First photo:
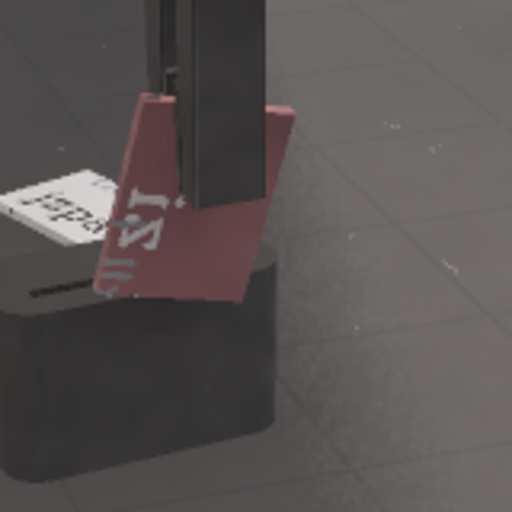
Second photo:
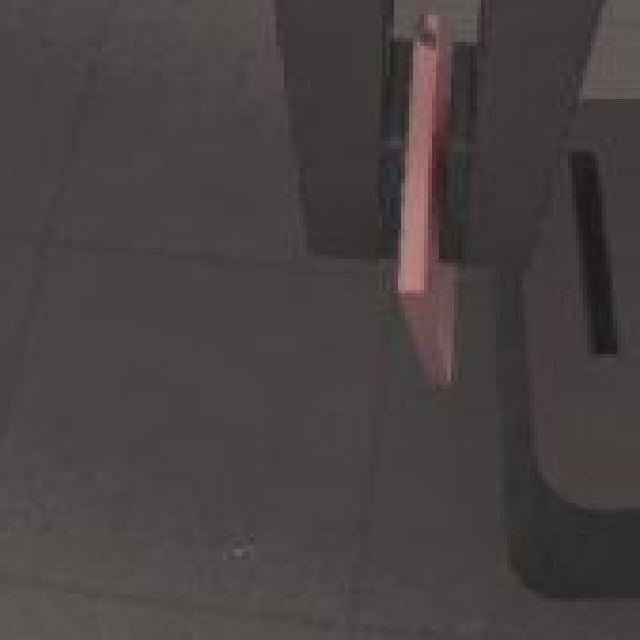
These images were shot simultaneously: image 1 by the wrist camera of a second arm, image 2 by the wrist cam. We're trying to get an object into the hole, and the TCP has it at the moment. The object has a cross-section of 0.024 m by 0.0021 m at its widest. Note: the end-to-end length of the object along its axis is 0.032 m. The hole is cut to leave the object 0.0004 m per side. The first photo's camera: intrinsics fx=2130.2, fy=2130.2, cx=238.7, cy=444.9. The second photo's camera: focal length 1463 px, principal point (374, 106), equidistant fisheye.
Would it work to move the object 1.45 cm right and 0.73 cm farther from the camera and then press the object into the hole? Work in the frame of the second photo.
Not yet. Swing the object's top 4° right and 14° farther from the camera, pivoting on its bottom. Roll it 5° counterclockwise, as seen from its top. Then make that move, and push it straight in.
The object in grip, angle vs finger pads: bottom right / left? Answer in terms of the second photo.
Right
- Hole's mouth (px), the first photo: (104, 278)
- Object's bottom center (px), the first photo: (167, 295)
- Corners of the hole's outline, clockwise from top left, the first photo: (27, 289), (172, 261), (179, 267), (34, 296)
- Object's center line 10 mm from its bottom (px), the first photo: (183, 237)
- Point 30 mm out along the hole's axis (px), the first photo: (98, 96)
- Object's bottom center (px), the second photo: (446, 267)
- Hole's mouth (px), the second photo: (593, 247)
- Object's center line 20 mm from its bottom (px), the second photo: (430, 198)
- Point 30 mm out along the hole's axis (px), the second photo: (638, 70)
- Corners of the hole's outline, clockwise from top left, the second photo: (569, 149), (595, 149), (618, 353), (590, 354)
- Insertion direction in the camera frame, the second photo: [-0.01, 0.59, 0.81]
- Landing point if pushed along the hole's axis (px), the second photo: (444, 281)
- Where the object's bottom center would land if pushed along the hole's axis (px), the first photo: (168, 312)
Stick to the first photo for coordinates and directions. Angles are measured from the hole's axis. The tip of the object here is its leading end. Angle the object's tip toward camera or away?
toward
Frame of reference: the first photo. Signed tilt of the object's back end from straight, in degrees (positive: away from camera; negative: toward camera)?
-2°
